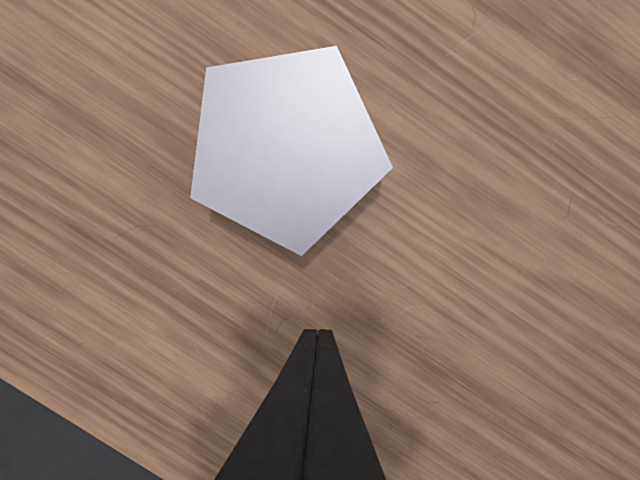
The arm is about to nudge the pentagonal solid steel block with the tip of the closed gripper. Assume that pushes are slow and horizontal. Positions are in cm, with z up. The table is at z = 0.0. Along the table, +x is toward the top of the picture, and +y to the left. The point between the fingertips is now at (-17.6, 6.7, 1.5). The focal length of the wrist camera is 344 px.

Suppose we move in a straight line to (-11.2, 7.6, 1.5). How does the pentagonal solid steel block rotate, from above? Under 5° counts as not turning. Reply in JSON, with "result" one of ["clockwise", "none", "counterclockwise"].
{"result": "none"}

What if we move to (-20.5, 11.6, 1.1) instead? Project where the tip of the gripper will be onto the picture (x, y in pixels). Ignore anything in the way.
(215, 393)

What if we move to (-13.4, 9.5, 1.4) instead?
(253, 247)
